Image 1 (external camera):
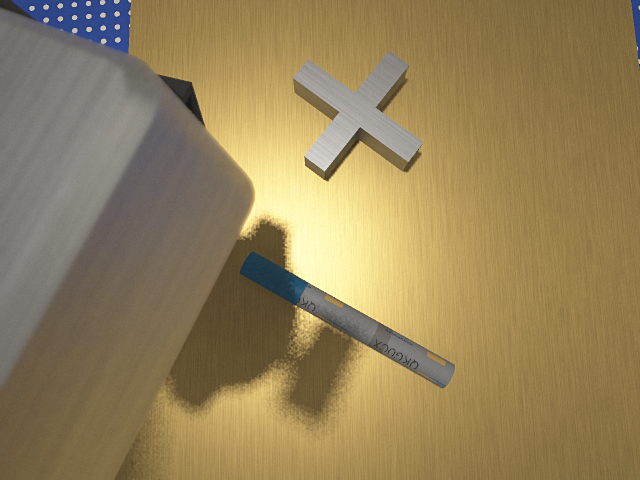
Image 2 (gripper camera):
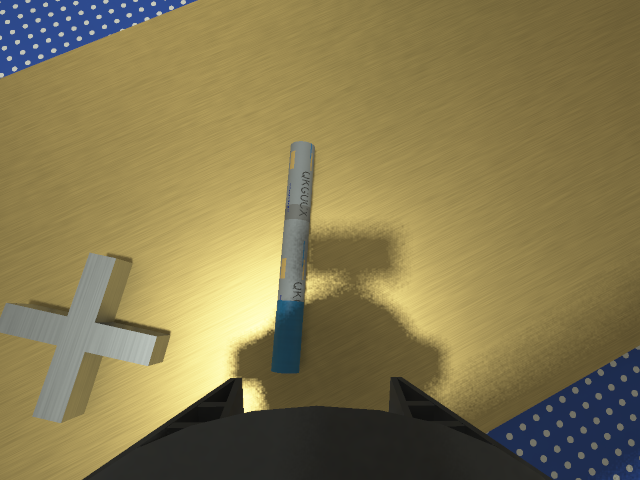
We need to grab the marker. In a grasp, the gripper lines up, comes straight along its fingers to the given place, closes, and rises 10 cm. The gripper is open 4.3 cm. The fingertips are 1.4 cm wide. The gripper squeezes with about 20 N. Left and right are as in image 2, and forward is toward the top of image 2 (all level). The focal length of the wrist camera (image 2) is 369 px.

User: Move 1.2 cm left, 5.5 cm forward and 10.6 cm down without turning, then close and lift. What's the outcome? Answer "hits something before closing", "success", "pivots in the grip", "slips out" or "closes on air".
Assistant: success

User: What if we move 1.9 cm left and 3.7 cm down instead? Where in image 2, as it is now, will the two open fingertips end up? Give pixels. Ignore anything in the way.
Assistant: (211, 378) and (321, 378)
